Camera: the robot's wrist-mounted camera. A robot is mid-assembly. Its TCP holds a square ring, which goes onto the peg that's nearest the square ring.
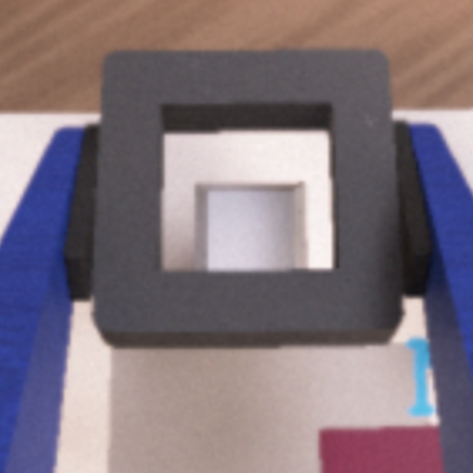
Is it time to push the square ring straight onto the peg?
Yes. It's lined up and straight, so slide it straight on.

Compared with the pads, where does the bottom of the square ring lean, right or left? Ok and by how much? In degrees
0 degrees

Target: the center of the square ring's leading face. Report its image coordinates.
[246, 210]

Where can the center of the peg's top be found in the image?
[251, 230]

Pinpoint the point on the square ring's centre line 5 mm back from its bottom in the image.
[247, 194]

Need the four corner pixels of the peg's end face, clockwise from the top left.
[208, 191], [292, 190], [294, 271], [208, 272]

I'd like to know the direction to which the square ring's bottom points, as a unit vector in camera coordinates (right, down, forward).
[0.01, 0.46, 0.89]

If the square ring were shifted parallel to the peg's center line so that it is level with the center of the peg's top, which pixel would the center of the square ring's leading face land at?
[247, 226]
